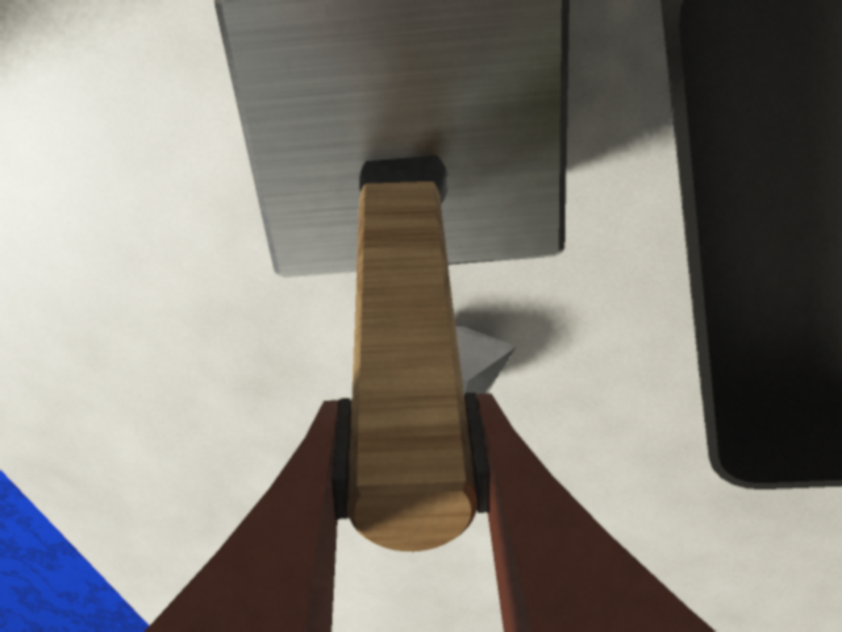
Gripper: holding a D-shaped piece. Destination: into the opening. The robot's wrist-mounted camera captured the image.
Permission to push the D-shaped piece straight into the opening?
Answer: Not yet. Turn the D-shaped piece 4 degrees counterclockwise, as seen from its tail end. Then guide it straight in.

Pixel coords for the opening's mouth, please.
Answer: (403, 183)

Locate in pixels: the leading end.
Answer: (399, 201)

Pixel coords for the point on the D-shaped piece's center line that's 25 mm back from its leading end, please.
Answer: (402, 268)

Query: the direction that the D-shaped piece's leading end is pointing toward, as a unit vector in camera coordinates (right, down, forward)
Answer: [-0.04, -0.59, 0.81]

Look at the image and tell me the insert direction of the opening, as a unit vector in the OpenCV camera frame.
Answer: [-0.01, -0.59, 0.81]

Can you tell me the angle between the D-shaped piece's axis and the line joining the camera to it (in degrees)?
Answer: 29

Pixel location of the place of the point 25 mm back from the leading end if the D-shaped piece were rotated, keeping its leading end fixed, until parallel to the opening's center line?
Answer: (398, 268)

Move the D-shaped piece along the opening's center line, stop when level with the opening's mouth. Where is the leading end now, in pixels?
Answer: (400, 185)
